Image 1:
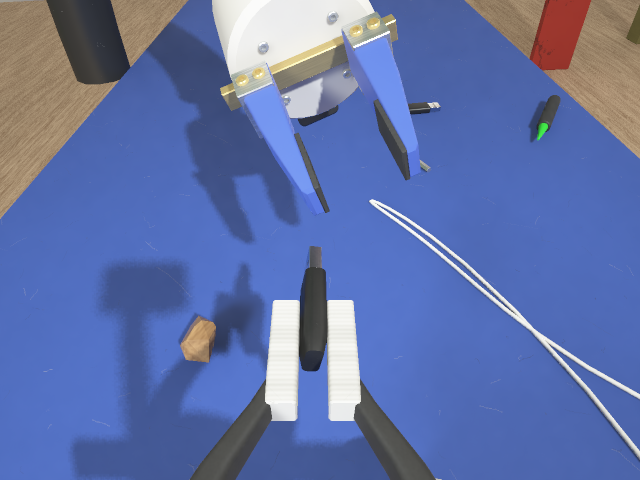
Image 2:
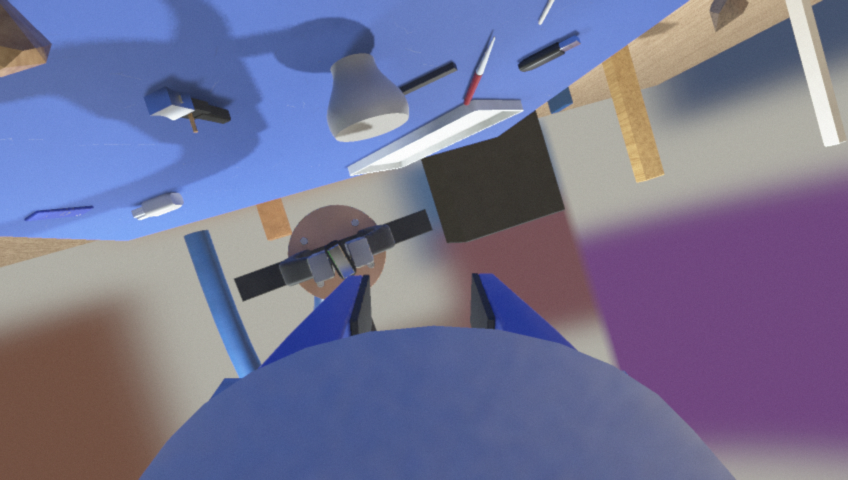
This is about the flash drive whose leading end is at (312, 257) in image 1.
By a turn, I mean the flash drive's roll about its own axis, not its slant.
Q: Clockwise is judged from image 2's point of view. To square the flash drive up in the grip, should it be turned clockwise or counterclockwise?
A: Clockwise
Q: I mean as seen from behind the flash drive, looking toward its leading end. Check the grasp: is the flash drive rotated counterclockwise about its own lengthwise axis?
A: No
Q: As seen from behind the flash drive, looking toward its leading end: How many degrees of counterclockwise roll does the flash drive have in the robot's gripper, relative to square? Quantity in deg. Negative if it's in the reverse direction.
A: -10
